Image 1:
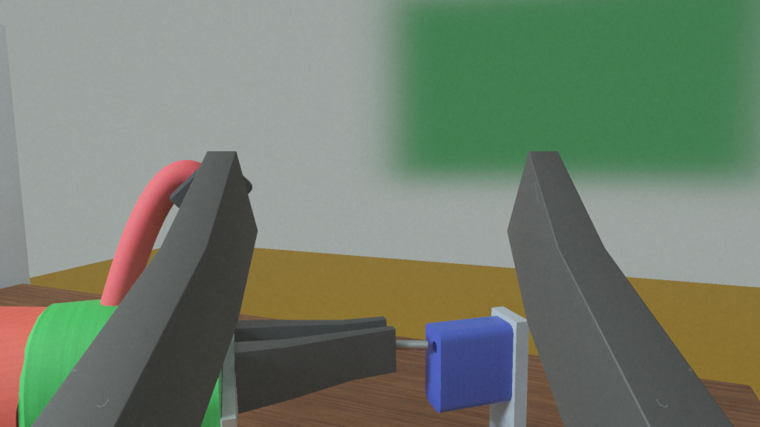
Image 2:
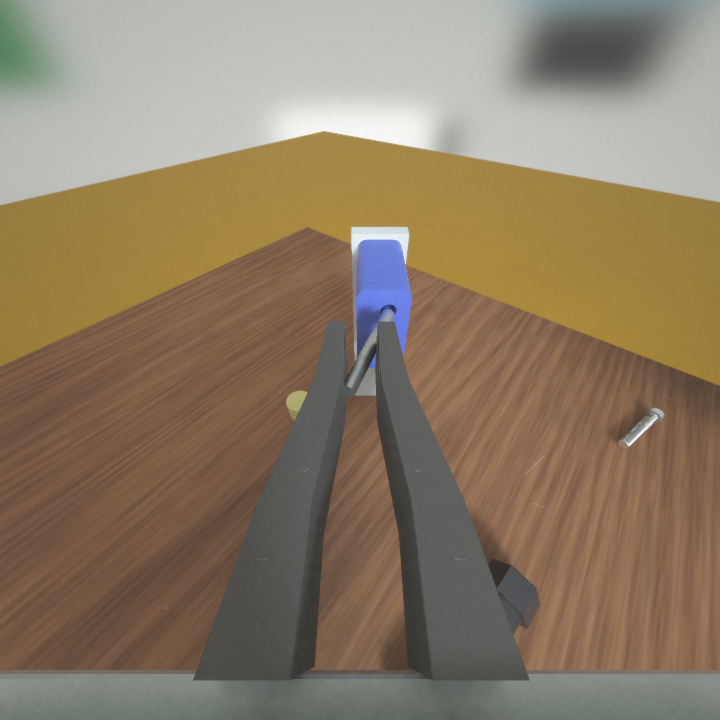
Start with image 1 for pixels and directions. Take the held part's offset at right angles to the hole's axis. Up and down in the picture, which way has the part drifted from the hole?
Up
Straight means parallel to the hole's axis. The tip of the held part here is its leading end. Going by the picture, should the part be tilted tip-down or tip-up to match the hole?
tip-up
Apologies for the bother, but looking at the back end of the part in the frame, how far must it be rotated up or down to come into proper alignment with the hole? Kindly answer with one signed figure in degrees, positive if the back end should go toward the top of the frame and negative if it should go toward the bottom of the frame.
-7.7°
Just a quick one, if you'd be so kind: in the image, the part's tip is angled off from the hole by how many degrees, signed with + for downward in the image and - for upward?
+7.7°
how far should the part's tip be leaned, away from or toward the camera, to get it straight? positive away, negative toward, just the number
+20.2°
